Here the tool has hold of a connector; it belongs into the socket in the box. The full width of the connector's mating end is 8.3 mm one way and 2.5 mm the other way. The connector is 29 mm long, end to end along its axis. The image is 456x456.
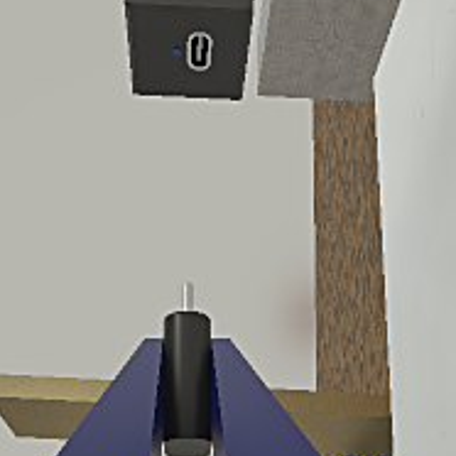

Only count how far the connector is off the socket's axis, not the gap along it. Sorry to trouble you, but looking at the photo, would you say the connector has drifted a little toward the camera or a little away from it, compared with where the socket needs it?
away
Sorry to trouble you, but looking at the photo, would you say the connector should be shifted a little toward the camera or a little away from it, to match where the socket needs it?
toward
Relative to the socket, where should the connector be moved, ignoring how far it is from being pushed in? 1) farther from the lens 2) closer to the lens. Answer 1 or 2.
2
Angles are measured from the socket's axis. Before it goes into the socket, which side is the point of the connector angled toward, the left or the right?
It's angled toward the left.
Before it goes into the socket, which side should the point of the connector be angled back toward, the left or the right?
It should be angled back toward the right.
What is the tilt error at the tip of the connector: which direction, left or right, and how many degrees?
Left, 3°
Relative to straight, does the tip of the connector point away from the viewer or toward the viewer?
away
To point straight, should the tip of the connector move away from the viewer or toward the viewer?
toward
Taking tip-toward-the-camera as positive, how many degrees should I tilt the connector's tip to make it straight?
5 degrees
